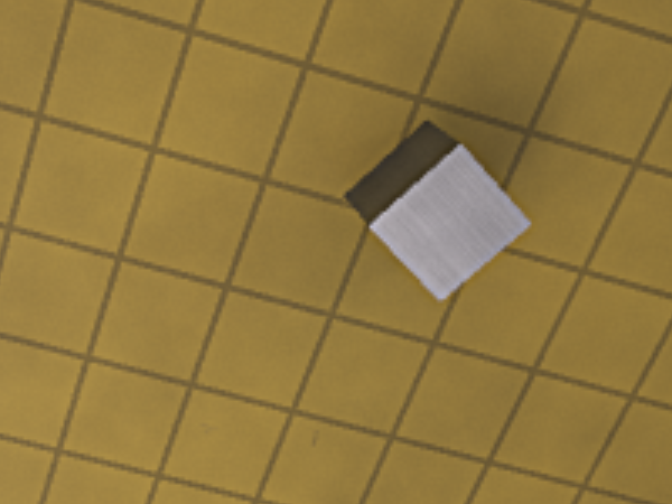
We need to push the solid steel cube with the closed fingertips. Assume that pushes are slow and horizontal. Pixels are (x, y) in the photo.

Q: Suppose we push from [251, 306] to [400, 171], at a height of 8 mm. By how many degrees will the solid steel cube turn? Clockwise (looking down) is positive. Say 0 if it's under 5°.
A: 52
